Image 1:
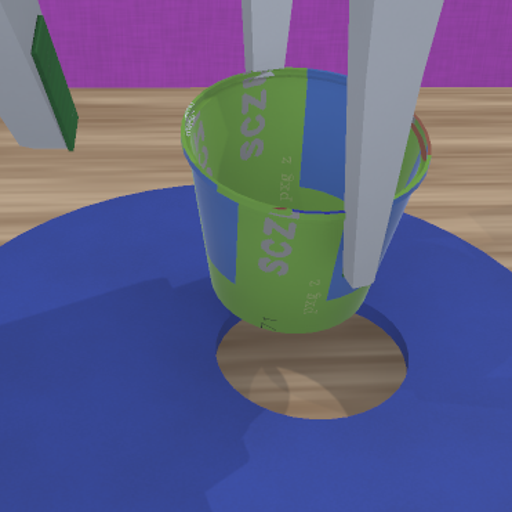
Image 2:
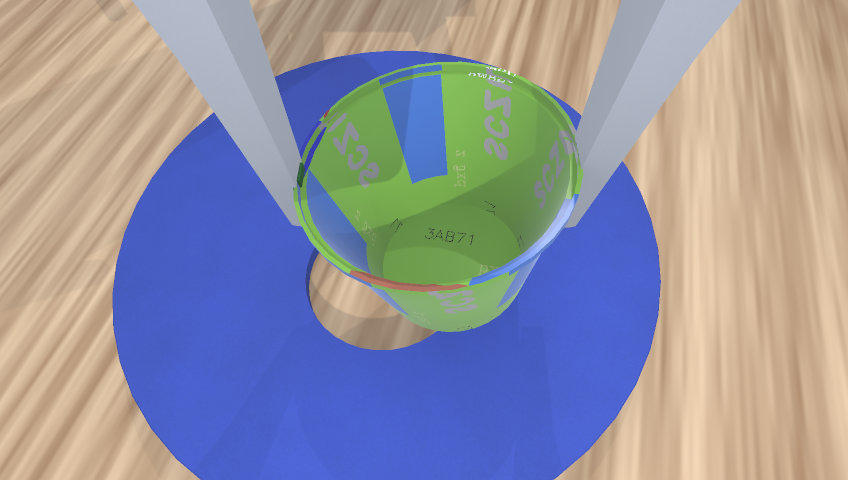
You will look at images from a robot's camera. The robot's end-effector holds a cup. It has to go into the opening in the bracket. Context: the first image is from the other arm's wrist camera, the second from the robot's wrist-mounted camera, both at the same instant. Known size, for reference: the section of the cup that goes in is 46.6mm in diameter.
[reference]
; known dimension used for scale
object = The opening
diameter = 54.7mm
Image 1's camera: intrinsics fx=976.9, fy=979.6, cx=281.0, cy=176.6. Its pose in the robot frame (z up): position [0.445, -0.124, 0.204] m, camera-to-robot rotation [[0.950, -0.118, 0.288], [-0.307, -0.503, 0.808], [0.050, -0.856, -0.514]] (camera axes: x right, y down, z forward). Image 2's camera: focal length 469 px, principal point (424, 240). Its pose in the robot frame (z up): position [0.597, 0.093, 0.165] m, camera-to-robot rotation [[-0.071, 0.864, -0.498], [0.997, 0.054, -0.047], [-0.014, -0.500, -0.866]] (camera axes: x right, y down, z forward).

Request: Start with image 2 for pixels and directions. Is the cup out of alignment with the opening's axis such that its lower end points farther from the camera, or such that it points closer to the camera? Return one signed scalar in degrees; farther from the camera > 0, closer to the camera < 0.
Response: -1

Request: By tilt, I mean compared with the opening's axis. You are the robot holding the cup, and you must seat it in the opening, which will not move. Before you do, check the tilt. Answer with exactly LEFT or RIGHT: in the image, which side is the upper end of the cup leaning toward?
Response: LEFT

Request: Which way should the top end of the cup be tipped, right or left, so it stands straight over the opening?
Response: It should be tipped right.

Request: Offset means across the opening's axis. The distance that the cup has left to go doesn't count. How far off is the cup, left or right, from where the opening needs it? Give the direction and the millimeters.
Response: 22 mm right

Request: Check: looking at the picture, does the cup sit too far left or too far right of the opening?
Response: Too far right

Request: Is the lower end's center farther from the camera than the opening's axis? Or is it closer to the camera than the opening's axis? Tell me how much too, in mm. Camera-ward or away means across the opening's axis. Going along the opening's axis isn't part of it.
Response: closer, 3 mm

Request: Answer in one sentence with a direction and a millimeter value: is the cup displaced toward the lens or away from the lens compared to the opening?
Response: It is displaced 3 mm toward the lens.
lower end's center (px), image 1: (289, 275)
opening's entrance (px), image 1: (312, 349)
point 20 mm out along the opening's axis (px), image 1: (317, 292)
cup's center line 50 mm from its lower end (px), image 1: (306, 137)
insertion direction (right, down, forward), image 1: [-0.05, 0.86, 0.51]
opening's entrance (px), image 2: (385, 271)
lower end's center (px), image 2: (451, 262)
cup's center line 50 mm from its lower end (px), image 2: (433, 162)
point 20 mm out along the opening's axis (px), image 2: (379, 243)
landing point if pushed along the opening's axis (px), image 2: (450, 275)
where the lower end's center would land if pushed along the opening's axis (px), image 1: (287, 301)

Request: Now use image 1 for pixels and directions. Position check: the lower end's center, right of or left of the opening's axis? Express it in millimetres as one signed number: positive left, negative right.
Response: 8
